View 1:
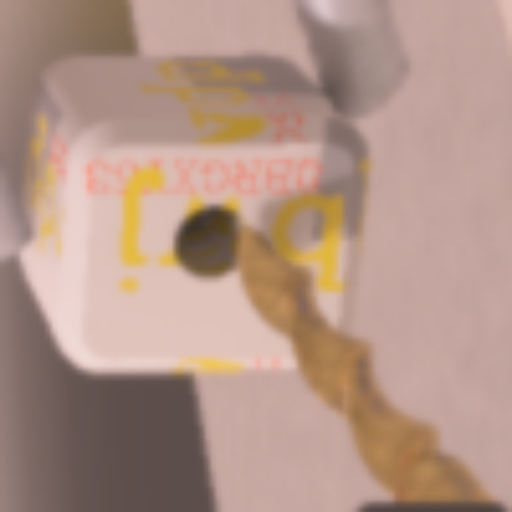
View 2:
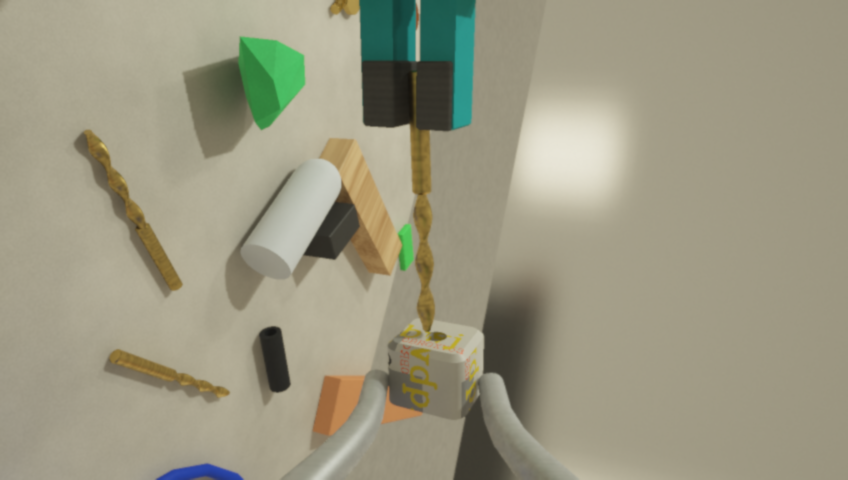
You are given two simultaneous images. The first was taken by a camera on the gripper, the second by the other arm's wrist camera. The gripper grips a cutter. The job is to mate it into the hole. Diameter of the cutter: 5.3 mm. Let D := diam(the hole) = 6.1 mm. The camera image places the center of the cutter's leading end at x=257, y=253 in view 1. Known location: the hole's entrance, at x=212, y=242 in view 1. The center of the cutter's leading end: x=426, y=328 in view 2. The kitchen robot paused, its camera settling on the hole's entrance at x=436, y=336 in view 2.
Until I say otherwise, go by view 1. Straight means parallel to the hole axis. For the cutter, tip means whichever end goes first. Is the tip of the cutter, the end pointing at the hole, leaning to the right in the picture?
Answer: No

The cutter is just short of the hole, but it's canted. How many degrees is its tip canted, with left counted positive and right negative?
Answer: +2.7°

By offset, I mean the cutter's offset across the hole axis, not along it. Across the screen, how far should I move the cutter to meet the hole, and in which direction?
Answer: 3.2 mm to the left

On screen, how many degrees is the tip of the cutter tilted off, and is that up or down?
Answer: 2.8°, up

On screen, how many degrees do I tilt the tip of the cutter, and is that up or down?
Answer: 2.8°, down
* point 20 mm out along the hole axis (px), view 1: x=276, y=337
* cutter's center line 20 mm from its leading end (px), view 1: x=339, y=363
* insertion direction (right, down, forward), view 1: [-0.03, -0.38, 0.93]
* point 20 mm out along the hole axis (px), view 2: x=436, y=269
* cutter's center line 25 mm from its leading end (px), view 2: x=423, y=243
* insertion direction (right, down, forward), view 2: [0.01, 0.96, 0.28]
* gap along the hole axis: 1.7 mm
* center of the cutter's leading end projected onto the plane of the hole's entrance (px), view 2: x=426, y=333
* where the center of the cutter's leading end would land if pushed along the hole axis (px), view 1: x=252, y=246

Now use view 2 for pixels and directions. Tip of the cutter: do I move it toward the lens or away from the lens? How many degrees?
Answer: Away from the lens, 3.6°
